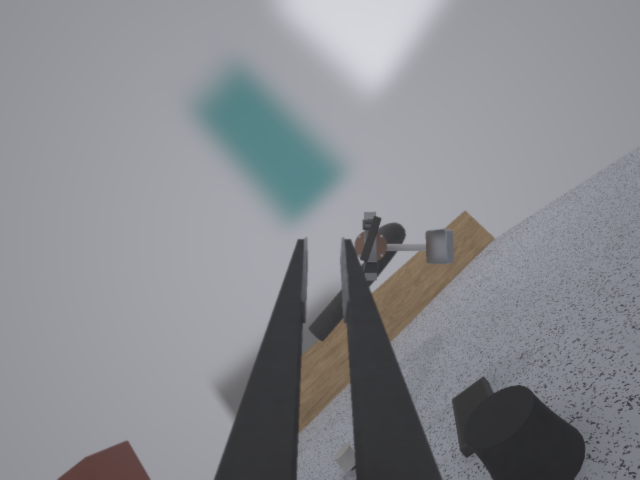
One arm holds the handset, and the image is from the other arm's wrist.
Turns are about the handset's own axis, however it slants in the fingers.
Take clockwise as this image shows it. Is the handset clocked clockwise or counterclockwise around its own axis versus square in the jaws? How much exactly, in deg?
19° clockwise
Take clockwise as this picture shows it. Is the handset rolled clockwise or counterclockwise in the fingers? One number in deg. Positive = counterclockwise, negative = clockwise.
-19
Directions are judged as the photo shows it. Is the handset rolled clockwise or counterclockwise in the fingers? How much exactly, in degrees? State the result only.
19° clockwise
